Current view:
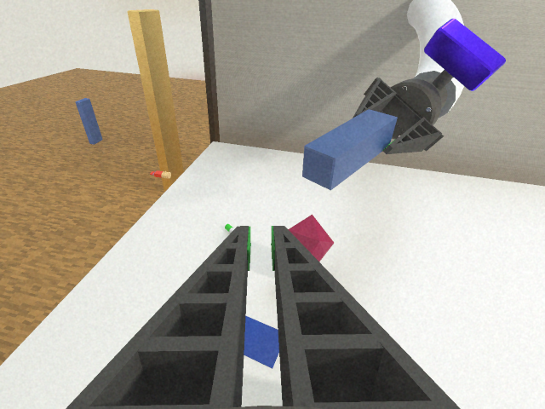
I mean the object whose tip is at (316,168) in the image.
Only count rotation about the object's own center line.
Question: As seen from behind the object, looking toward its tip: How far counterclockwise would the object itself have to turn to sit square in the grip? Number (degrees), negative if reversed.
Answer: +27.1
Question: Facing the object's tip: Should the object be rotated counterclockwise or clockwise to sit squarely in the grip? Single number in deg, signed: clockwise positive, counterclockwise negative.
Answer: +27.1
